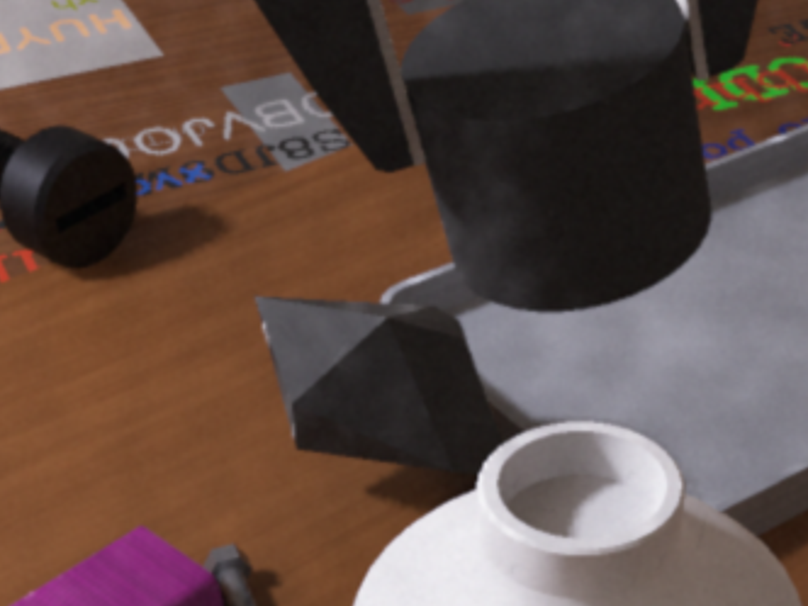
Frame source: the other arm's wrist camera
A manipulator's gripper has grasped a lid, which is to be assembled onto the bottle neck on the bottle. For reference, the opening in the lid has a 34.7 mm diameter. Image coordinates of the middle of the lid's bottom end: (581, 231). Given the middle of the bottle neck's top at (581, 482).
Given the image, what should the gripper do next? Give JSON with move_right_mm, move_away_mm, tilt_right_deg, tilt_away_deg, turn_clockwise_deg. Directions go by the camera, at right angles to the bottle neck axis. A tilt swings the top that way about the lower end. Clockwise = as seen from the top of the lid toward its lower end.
{"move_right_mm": 0.8, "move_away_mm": 1.5, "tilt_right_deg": 11, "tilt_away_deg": 3, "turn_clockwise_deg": 0}
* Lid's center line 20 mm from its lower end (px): (554, 109)
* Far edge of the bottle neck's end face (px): (582, 422)
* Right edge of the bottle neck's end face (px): (680, 484)
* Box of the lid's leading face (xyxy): [453, 157, 711, 313]
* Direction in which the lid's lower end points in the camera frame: [0.19, 0.68, 0.71]
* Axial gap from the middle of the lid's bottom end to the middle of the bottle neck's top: 48.2 mm
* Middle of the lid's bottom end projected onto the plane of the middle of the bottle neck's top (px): (576, 488)
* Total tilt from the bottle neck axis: 12°
